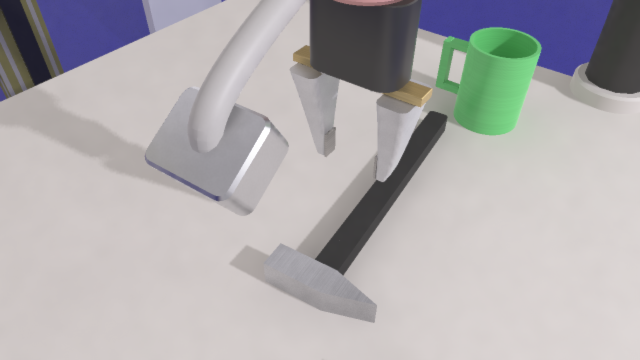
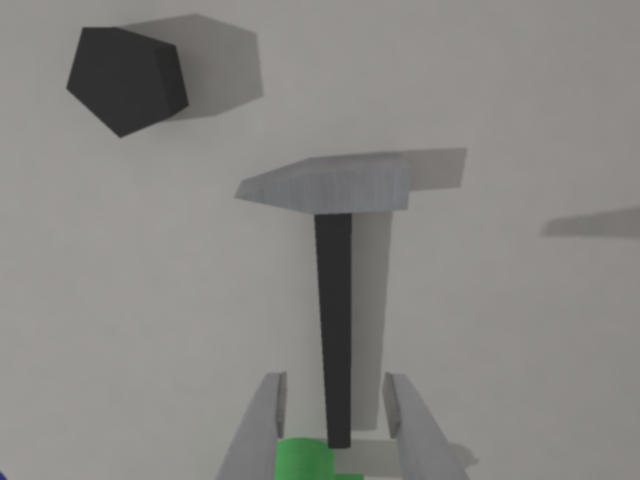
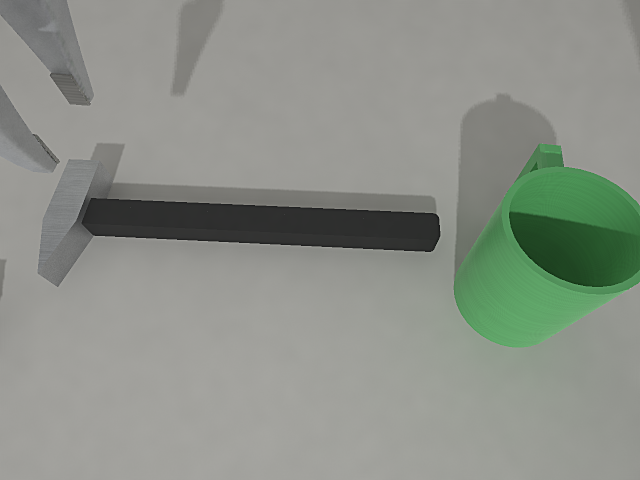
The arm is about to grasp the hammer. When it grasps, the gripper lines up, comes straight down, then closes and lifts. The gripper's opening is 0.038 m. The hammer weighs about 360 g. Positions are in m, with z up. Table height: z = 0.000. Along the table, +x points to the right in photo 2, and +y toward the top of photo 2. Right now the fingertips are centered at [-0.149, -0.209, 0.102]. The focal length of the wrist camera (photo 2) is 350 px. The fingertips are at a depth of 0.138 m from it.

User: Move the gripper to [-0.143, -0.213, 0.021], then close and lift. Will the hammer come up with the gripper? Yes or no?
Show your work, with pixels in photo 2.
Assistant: Open fingertips: [305, 267] and [368, 268]
Their height above the table: 0.021 m
Way in: clear.
Between the pads: nothing. They close 0.004 m short of it.
Answer: No
